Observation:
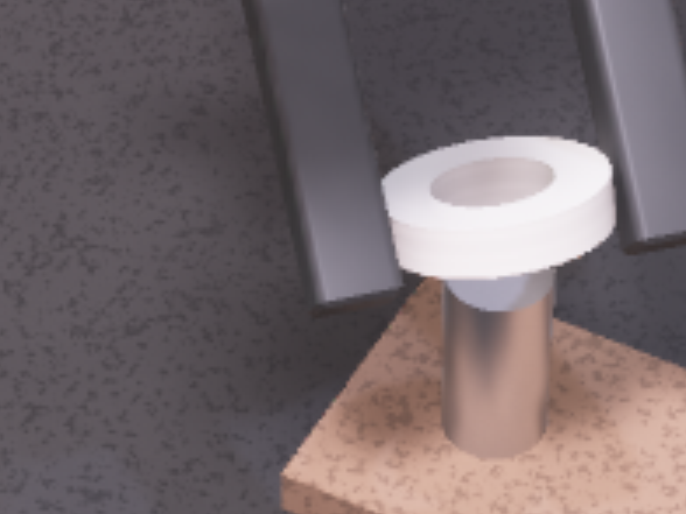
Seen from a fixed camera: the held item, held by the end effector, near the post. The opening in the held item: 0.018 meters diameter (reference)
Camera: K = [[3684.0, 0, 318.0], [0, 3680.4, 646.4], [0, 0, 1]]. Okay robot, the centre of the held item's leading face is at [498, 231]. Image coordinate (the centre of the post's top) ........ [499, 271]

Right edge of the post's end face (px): [555, 272]
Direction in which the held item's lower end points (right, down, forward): [0.14, 0.87, 0.48]
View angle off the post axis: 44 degrees
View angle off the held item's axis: 67 degrees
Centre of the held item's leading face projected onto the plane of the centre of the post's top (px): [497, 272]
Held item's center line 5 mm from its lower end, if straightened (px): [499, 206]
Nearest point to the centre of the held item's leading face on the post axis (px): [501, 230]
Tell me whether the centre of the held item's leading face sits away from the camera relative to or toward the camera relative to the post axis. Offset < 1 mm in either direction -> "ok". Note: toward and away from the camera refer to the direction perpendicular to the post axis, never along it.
ok
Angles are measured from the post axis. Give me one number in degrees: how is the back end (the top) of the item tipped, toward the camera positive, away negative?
-22°
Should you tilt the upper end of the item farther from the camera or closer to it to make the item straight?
closer
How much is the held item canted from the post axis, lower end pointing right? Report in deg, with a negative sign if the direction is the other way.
+8
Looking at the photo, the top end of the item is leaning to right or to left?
left
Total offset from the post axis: 0.4 mm
